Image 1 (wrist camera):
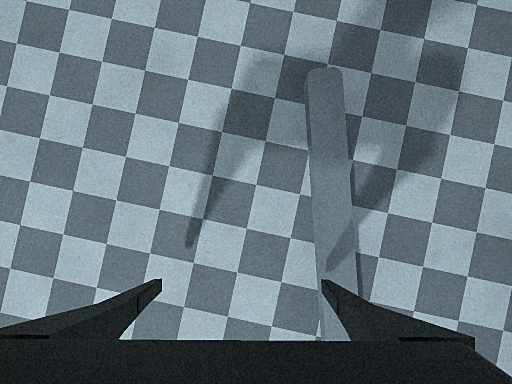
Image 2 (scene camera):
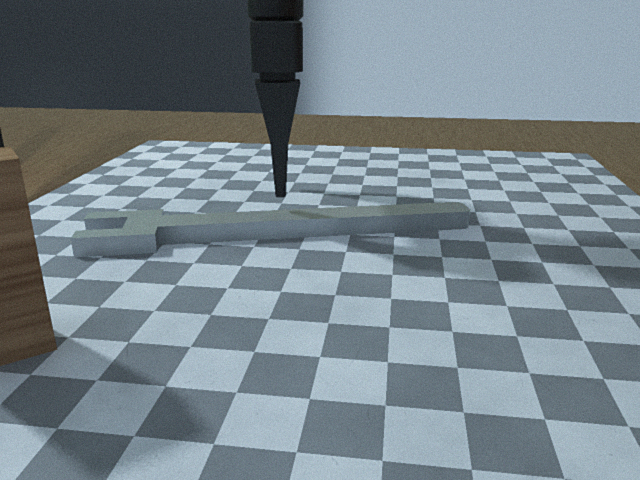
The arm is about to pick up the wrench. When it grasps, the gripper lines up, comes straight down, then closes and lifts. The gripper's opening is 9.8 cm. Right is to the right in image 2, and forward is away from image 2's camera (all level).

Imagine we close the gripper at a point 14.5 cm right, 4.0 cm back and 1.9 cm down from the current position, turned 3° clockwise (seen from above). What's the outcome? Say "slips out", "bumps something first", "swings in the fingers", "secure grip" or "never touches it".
slips out
